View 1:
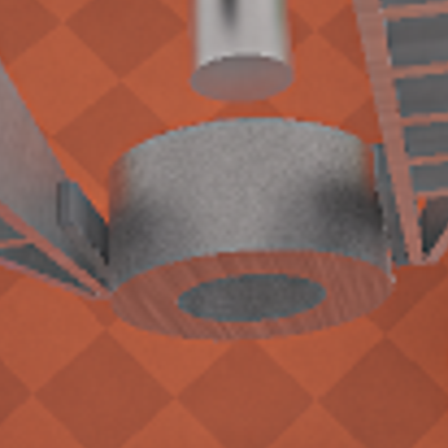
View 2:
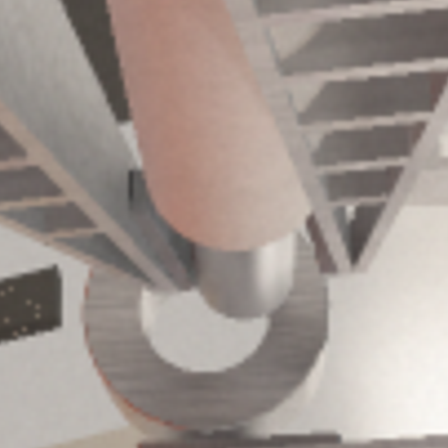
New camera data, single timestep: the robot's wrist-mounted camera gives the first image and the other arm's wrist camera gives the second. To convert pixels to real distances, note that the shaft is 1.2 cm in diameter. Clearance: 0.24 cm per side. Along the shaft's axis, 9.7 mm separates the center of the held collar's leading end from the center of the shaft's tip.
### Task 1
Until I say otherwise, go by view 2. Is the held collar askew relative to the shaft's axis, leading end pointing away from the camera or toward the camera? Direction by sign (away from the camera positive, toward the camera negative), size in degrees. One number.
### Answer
0
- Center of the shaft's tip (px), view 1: (242, 79)
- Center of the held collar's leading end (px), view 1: (244, 176)
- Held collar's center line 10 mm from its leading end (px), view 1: (249, 257)
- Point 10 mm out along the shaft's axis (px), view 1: (246, 159)
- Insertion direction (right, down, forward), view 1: [-0.10, -0.93, 0.35]
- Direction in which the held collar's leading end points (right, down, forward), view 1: [-0.10, -0.93, 0.35]
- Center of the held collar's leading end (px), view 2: (205, 307)
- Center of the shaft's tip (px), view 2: (244, 272)
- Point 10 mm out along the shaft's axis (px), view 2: (246, 297)
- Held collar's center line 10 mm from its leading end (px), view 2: (209, 330)
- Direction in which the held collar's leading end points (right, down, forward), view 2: [0.11, -0.35, -0.93]
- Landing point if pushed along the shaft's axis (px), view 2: (201, 283)
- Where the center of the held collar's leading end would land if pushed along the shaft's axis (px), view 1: (239, 100)
